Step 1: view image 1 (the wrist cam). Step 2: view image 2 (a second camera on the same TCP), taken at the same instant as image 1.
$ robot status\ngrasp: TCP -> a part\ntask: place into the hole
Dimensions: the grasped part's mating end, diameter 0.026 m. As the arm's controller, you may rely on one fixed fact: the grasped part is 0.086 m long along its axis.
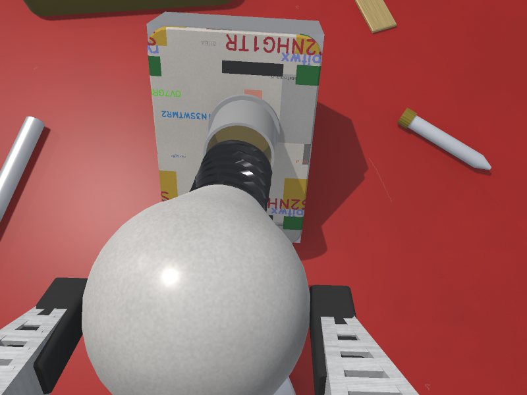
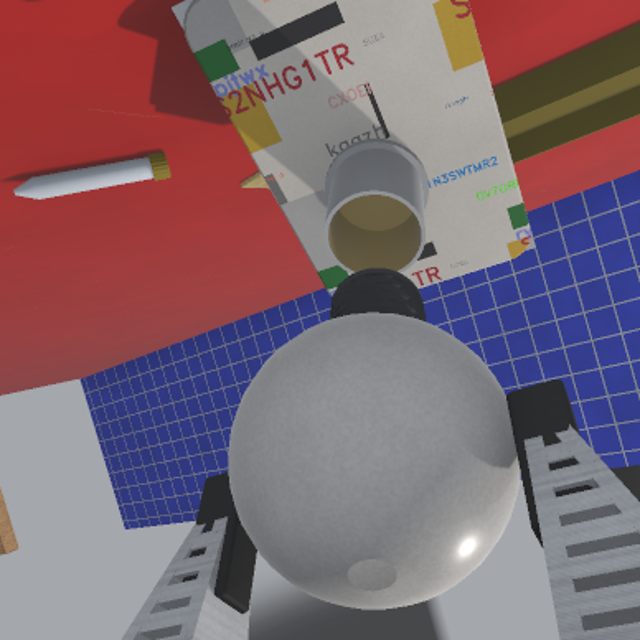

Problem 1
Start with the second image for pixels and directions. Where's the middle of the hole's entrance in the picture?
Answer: (374, 237)
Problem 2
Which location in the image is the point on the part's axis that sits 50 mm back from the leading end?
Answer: (375, 427)
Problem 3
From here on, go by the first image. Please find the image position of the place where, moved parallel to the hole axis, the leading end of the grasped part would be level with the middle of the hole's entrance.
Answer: (242, 140)
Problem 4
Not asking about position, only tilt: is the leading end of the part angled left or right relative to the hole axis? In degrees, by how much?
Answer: right, 2°
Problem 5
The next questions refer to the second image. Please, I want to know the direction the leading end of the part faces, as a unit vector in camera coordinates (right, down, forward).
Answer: [0.01, -0.55, 0.83]
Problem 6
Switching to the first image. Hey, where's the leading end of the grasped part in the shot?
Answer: (237, 168)
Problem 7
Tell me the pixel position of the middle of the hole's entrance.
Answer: (238, 156)
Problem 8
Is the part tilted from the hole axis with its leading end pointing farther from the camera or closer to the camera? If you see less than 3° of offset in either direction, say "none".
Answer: closer
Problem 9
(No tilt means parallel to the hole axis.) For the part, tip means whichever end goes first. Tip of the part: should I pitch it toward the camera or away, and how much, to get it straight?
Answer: Away, 9°
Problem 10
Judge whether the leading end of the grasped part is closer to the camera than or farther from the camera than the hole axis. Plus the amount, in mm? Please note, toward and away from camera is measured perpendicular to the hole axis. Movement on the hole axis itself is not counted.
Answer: closer, 7.4 mm
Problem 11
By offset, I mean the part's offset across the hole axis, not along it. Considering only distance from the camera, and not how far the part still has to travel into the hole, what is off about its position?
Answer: It is too close to the camera
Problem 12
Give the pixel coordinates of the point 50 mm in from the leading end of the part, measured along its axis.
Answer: (208, 277)
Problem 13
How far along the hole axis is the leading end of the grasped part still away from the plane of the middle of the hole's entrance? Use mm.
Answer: 24.3 mm
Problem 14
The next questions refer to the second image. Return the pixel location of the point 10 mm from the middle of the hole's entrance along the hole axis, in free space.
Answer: (374, 256)
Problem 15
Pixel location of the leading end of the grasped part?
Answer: (377, 308)
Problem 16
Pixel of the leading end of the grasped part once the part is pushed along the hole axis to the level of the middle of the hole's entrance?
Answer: (379, 258)
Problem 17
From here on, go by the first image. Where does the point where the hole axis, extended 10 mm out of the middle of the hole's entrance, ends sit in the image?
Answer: (236, 167)
